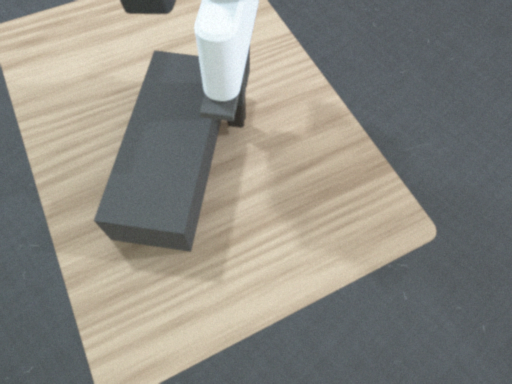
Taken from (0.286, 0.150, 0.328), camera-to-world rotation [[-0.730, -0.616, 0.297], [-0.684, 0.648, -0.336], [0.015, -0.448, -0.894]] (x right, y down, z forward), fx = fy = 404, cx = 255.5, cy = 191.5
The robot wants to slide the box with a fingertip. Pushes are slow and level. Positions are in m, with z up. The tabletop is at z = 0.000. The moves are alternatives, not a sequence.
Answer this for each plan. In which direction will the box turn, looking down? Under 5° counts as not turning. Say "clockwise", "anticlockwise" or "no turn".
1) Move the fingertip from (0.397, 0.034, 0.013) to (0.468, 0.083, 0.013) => clockwise
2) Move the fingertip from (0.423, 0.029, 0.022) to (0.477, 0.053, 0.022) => no turn
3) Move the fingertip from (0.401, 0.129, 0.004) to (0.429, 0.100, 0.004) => no turn
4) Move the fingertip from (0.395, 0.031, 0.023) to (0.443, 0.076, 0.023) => clockwise
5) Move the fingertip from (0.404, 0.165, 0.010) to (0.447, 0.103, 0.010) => no turn
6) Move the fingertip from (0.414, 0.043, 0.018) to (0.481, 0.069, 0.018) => clockwise
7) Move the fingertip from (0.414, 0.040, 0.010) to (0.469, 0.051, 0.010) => no turn
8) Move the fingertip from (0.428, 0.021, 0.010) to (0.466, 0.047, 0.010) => no turn
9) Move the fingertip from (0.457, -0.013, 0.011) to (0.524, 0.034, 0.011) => anticlockwise
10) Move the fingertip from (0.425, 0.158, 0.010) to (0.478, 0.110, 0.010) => clockwise
